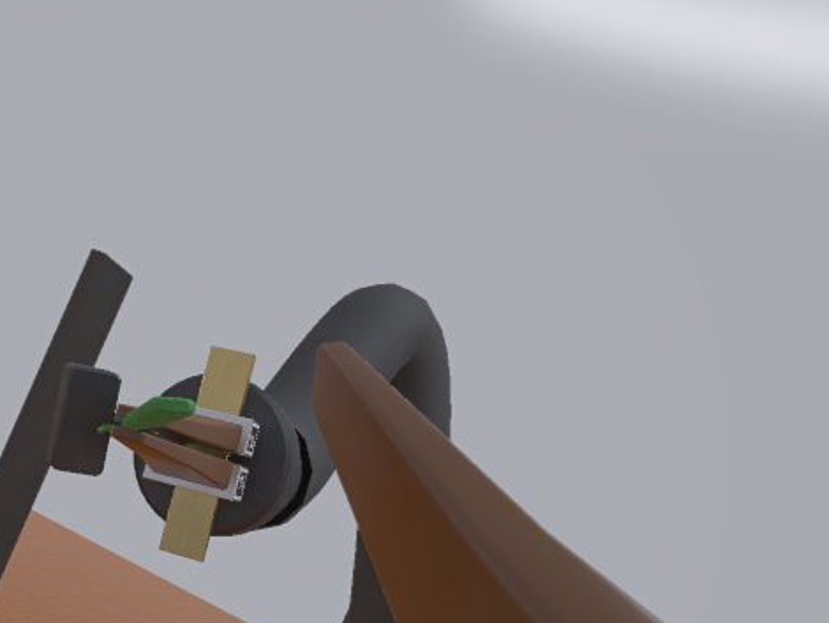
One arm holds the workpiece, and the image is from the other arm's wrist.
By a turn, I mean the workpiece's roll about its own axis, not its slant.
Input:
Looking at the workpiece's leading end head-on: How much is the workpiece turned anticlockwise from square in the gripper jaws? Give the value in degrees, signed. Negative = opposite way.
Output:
+10
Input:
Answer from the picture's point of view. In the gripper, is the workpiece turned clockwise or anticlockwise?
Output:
Anticlockwise
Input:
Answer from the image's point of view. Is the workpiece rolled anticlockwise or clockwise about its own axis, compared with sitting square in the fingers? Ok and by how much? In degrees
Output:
10° anticlockwise
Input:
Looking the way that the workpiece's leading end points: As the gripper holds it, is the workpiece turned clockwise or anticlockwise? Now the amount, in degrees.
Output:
10° clockwise
